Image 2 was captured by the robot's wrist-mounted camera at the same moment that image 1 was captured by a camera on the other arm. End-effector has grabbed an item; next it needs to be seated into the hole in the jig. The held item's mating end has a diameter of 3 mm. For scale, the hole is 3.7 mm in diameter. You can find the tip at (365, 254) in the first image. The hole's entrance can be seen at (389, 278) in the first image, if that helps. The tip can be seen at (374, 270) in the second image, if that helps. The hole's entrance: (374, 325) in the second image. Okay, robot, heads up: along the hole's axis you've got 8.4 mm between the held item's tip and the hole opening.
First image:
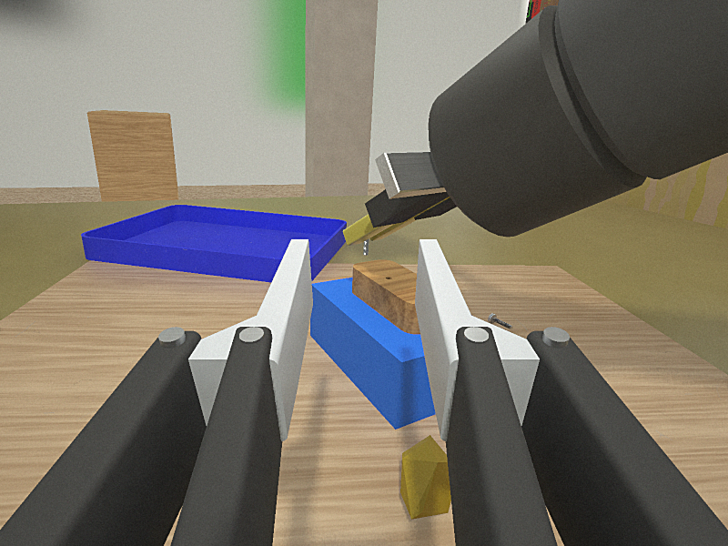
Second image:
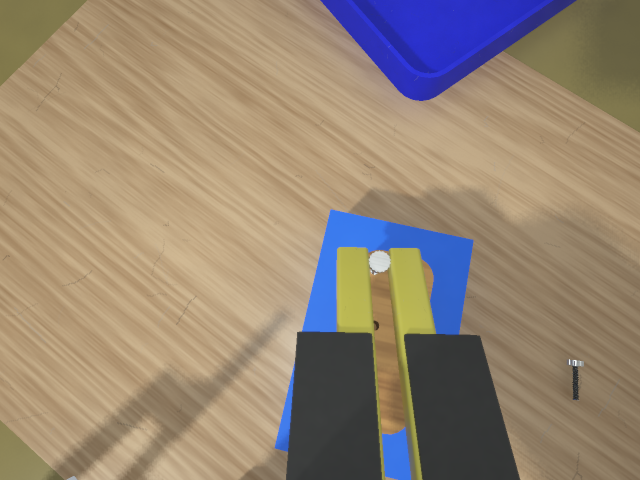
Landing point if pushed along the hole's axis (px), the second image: (372, 274)
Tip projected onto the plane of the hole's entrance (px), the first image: (364, 268)
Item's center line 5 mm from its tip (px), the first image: (366, 246)
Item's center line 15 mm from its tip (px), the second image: (378, 262)
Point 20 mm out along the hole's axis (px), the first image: (391, 243)
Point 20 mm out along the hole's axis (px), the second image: (380, 322)
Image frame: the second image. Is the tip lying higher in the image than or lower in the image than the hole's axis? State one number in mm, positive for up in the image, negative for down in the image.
+19.1
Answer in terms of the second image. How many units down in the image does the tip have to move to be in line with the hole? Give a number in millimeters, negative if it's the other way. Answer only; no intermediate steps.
+19.1
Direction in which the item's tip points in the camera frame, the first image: [-0.05, 0.94, 0.35]
